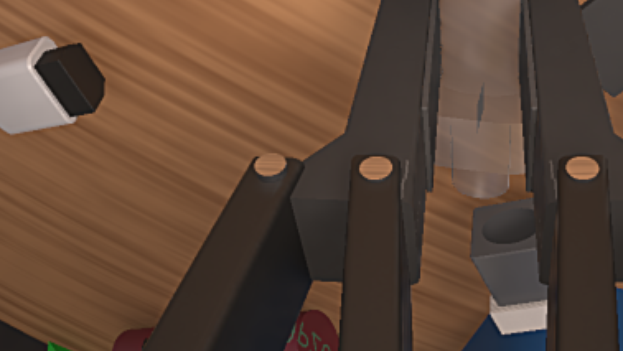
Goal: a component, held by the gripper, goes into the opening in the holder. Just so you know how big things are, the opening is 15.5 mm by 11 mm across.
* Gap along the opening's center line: 14.6 mm
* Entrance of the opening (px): (512, 225)

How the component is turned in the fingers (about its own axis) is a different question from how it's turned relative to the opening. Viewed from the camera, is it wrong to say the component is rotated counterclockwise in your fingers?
Yes

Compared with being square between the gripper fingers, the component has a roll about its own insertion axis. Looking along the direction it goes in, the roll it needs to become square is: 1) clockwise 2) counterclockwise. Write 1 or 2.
2
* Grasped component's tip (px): (480, 184)
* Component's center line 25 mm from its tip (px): (480, 105)

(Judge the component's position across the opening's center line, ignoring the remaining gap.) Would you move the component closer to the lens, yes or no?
Yes

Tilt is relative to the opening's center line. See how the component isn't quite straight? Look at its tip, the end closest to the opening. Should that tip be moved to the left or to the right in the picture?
Right

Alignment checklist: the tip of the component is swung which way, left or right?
left
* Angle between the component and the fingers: 90 deg

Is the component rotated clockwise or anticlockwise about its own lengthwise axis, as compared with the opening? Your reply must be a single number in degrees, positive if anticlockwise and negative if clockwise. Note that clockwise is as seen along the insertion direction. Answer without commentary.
-7

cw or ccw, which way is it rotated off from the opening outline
cw

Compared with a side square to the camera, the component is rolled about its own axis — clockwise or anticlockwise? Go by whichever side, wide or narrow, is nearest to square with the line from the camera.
Clockwise
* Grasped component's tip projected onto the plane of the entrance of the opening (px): (498, 221)
